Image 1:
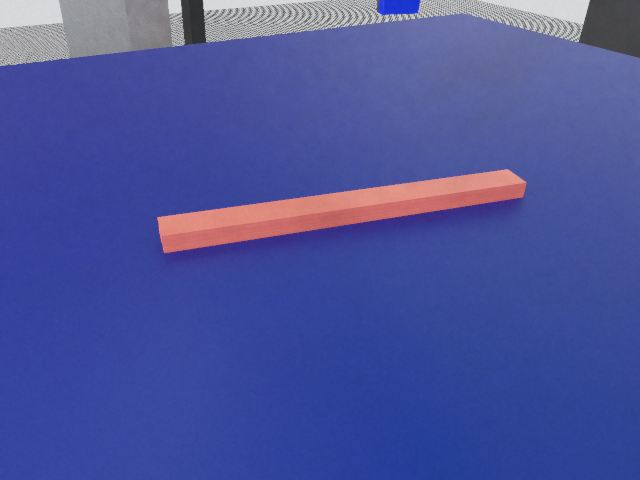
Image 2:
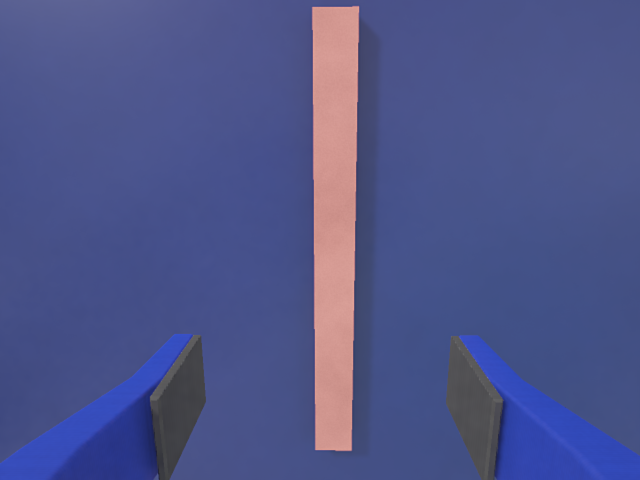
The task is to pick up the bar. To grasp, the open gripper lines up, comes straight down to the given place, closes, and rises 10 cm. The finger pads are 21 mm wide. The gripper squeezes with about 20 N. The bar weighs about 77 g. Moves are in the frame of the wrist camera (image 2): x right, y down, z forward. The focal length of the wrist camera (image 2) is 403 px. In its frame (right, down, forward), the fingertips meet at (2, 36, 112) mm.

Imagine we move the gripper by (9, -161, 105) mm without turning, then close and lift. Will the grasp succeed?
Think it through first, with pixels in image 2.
Open fingertips: (276, 9) and (402, 8)
Their height above the table: 7 mm
Way in: clear.
The fingers overlap it by 6 mm from their tips.
Width at the pads: 23 mm
Once gripped, the pads press on it head-on.
Weight: about 77 g
Center of mass: (334, 253), 133 mm horizontally from the middle of where it's gripped
The pads can hold that.
Answer: Yes.

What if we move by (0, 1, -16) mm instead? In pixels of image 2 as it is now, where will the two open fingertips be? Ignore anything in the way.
(184, 395) and (469, 397)

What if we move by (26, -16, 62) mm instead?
(305, 286) and (463, 286)
